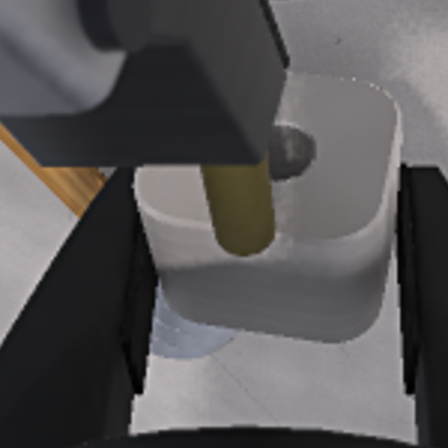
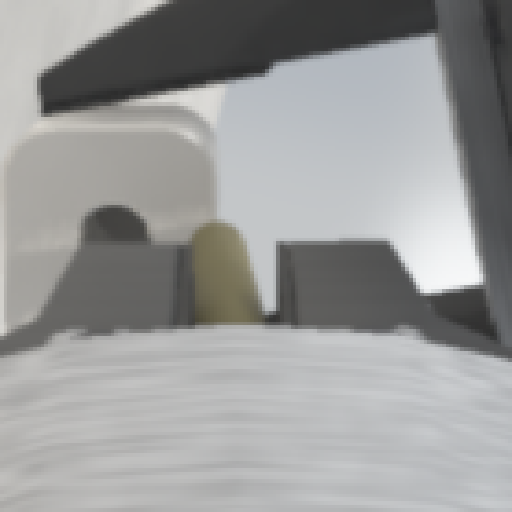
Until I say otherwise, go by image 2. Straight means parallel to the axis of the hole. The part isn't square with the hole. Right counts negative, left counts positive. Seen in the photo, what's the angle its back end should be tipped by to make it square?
3°
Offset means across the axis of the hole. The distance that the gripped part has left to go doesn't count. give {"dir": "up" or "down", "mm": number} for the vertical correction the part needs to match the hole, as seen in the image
{"dir": "up", "mm": 1.0}
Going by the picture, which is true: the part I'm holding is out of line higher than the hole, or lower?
lower
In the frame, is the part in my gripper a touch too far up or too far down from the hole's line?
down
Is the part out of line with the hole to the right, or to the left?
right
